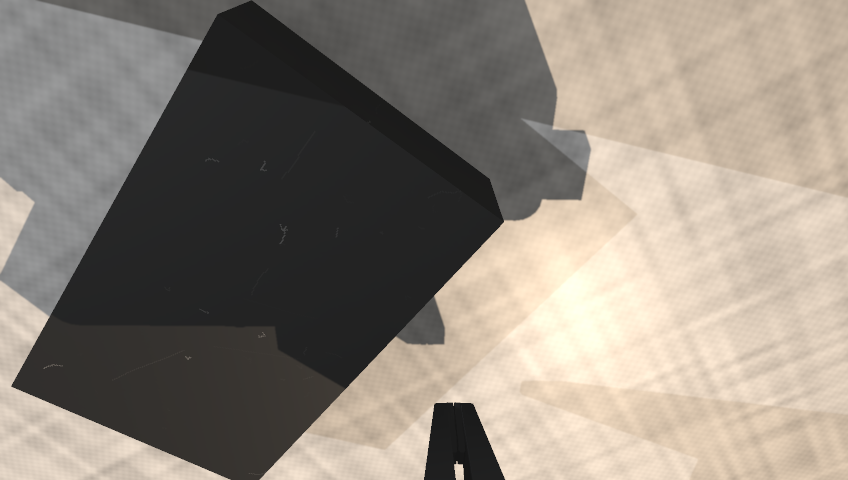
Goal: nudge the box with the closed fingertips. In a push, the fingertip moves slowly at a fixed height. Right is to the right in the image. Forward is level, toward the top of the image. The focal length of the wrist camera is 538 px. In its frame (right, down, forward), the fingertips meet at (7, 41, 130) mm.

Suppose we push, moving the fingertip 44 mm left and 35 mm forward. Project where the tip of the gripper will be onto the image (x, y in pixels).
(245, 291)

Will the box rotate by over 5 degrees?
No
